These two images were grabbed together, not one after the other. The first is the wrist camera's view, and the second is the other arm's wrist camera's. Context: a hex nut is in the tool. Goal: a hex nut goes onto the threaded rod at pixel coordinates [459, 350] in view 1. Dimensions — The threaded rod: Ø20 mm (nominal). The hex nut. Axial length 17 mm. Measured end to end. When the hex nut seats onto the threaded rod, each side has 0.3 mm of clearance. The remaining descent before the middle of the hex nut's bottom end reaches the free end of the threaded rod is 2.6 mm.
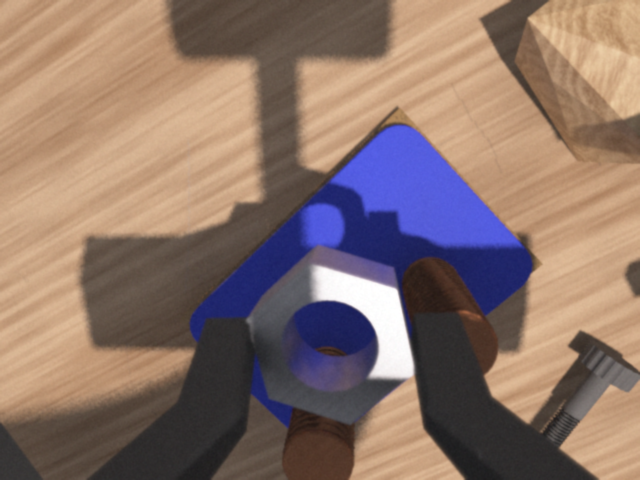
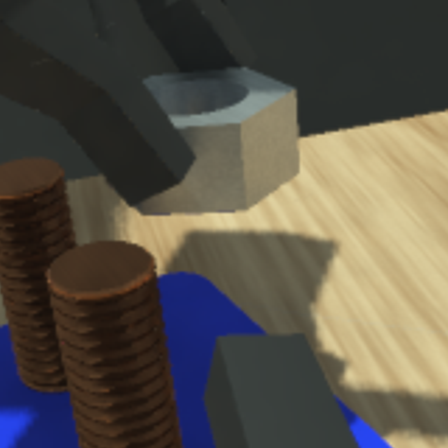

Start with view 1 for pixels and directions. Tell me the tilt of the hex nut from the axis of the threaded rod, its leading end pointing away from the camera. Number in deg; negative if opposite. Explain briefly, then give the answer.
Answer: If it were straight, the hex nut would be seen about 22° from end-on
It's seen about 22° from end-on
Its back end leans 22 - 22 = 0°
Answer: 0
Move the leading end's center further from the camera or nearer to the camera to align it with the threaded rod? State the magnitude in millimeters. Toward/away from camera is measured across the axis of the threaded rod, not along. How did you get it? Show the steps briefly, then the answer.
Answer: View 1: leading end at x=336, y=317, threaded rod at x=459, y=350
View 2: leading end at x=199, y=179, threaded rod at x=99, y=264
Let g be the gap along the axis, d the offset away from view 1's camera, and s the offset to the right in view 1
s ≈ -27.7 mm
In view 1 it looks -17.4 mm out along the axis: 0.46 g + 0.87 d + 0.2 s = -17.4
In view 2 it looks 13.2 mm out along the axis: 0.88 g + 0.13 d - 0.46 s = 13.2
Solving: g = 2.7 mm, d = -15.1 mm
Answer: Further, 15.1 mm
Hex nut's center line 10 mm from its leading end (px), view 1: x=332, y=333
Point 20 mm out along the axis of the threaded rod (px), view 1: x=477, y=392
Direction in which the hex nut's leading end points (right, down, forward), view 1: [0.11, -0.22, 0.97]
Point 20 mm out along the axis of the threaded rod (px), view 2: x=81, y=163
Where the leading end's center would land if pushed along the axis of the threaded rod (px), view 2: x=201, y=191
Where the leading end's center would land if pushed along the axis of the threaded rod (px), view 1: x=336, y=313
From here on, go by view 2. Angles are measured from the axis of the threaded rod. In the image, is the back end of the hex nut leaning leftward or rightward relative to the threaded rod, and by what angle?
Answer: Rightward, 2°
